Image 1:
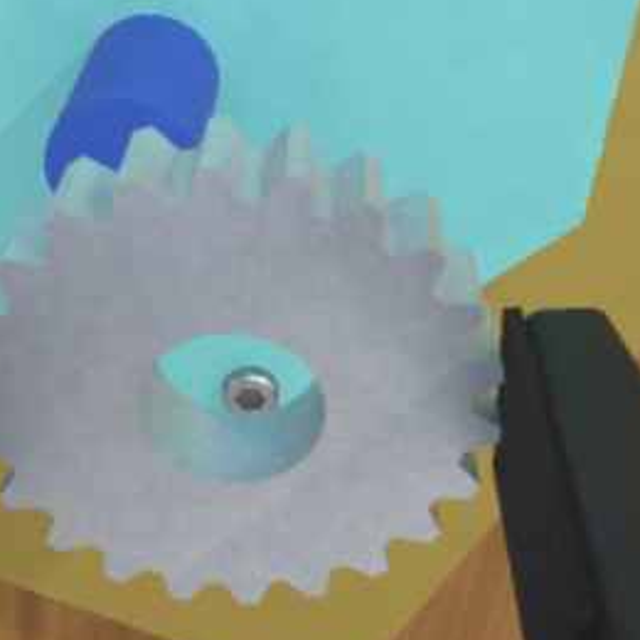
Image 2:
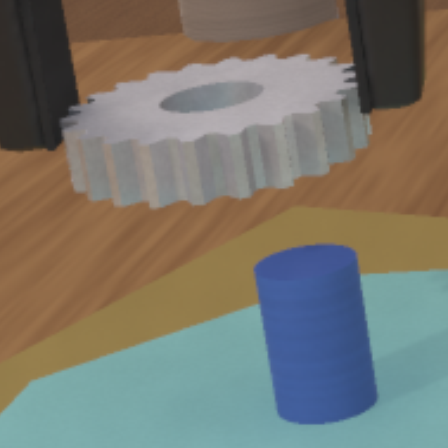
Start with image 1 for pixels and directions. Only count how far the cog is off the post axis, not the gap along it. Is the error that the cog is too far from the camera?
Yes

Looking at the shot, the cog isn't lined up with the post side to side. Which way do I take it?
Left

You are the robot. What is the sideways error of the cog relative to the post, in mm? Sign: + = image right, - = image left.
+12.0 mm
